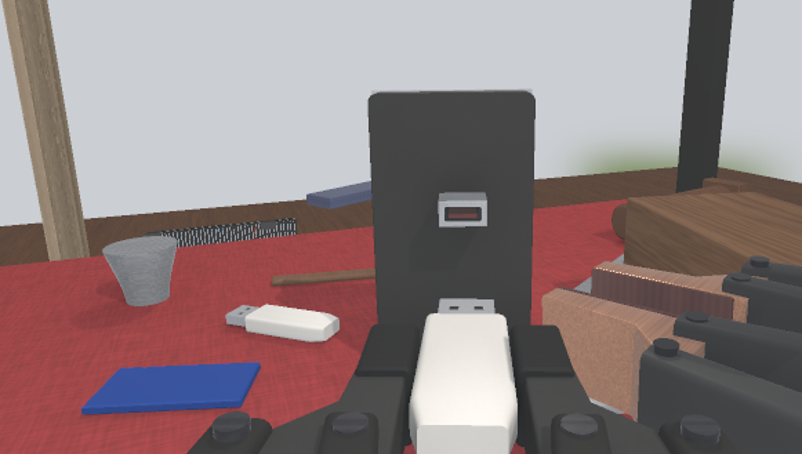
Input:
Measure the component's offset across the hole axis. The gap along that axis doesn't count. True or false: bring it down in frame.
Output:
False
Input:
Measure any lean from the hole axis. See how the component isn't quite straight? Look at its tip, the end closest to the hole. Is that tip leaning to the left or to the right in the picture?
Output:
Right
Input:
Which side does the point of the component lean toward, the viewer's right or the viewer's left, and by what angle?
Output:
The viewer's right, 2°
